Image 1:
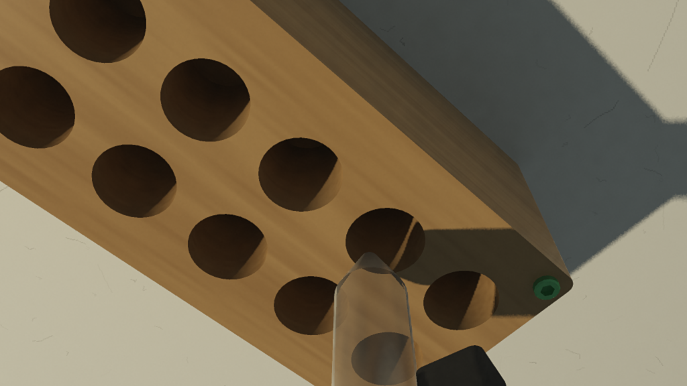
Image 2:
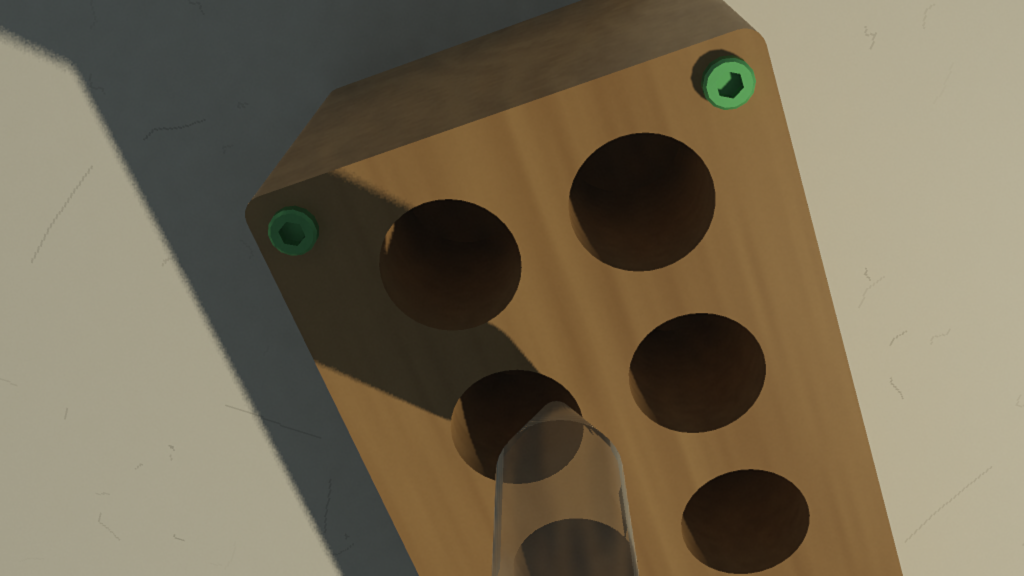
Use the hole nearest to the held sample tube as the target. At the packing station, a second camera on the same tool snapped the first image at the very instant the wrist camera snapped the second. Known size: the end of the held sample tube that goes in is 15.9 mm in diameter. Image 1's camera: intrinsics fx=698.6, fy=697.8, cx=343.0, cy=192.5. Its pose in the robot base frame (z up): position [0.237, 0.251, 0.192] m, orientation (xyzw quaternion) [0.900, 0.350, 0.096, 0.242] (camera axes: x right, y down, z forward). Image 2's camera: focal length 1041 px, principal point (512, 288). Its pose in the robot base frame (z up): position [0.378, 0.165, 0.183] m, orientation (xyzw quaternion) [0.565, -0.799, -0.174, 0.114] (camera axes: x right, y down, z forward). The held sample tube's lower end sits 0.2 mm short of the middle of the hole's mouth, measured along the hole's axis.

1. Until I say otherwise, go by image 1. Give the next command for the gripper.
Move the held sample tube 4.0 mm to the right and 4.4 mm nearer to the camera. Then guide it straight in.
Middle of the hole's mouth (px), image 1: (385, 241)
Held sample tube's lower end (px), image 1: (369, 259)
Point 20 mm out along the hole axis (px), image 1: (390, 296)
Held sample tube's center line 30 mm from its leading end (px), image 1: (373, 346)
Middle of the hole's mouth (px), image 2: (517, 428)
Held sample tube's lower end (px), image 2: (556, 413)
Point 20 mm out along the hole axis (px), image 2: (515, 515)
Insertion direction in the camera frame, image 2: [0.02, -0.41, 0.91]
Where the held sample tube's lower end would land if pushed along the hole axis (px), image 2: (556, 413)
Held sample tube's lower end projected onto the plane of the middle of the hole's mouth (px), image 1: (369, 258)

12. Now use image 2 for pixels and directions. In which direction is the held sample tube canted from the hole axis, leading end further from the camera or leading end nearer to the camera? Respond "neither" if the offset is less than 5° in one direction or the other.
neither
